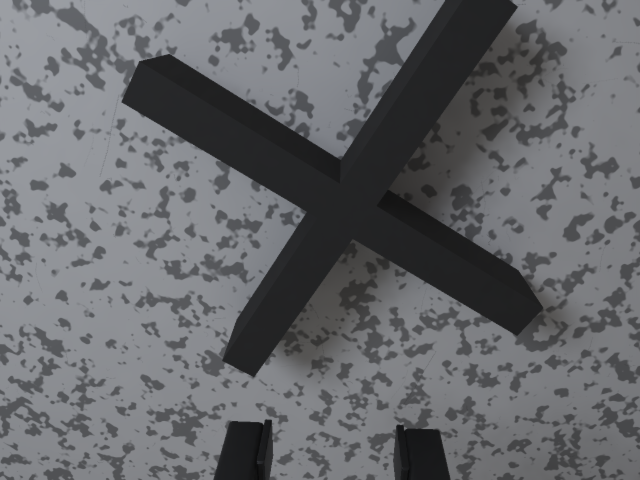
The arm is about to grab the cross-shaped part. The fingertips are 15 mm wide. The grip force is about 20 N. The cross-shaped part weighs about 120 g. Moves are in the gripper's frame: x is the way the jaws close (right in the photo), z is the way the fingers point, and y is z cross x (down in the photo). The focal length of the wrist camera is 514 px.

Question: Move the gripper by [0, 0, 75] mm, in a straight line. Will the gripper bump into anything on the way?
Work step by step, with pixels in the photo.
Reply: Path of the gripper's tip: [333, 439] to [337, 309]
Height above the table: 74 mm to -1 mm
After 45 mm, a finger hits the cross-shaped part at [283, 334].
Answer: Yes.

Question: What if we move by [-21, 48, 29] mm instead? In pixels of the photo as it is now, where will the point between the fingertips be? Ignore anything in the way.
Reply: [280, 473]

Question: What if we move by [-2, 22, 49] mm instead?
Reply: [329, 389]

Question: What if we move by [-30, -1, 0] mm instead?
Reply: [235, 433]

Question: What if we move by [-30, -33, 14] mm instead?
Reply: [237, 320]

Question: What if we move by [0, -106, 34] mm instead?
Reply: [343, 61]

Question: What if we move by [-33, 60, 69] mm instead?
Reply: [264, 420]

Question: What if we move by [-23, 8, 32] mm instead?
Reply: [271, 386]
